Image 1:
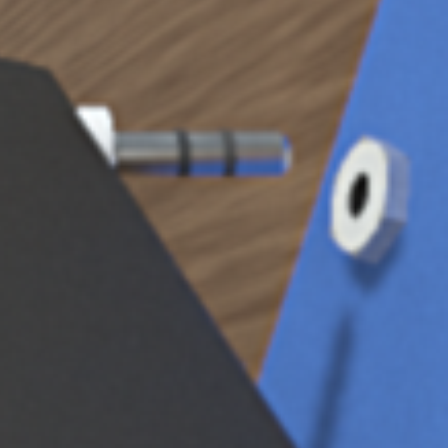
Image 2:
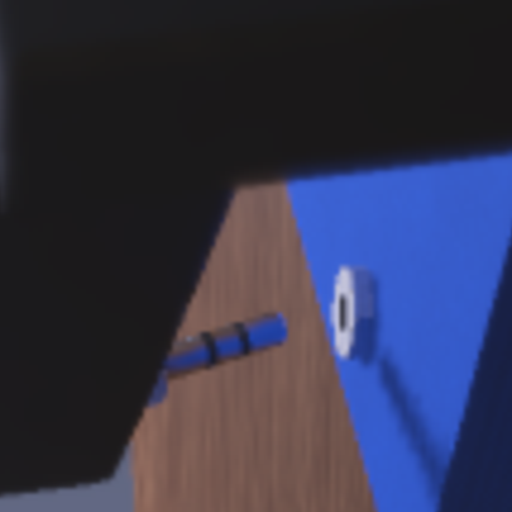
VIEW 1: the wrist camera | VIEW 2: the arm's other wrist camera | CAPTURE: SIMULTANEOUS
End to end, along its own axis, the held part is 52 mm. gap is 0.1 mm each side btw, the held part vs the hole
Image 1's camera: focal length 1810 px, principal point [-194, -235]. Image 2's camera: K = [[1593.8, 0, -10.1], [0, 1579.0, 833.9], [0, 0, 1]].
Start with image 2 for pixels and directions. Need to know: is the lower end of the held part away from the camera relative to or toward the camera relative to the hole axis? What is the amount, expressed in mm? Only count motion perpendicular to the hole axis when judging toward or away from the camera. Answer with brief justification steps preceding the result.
Image 2: tip at [281, 326], hole at [343, 312]
Image 1: tip at [285, 152], hole at [359, 195]
Let g be the gap along the axis, d the offset away from image 2's camera, and s the offset downward in image 2
s ≈ 1.0 mm
In image 2 it looks 6.1 mm out along the axis: 0.97 g + 0.23 d = 6.1
In image 1 it looks -1.6 mm across the axis (down is positive): -0.9 d + 0.43 s = -1.6
Solving: g = 5.8 mm, d = 2.3 mm
Answer: Away, 2.3 mm

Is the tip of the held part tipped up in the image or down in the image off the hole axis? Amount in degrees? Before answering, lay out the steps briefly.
Tip at [281, 326]
10 mm back along its center line: [189, 356]
If it were straight, that would be at [181, 332]
The difference has a component of 23.8 px down in the image
At about 10.39 px/mm, that's 23.8 / 10.39 = 2.3 mm
Its back end leans asin(2.3 / 10) = 13° that way, so its tip points up in the image
Answer: Up, 13 degrees

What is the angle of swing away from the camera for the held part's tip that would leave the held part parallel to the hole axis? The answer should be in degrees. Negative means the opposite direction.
-11
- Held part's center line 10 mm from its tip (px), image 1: [157, 153]
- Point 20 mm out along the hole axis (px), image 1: [115, 127]
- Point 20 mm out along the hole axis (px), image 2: [141, 324]
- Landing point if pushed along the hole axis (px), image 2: [338, 323]
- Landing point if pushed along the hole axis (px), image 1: [353, 171]
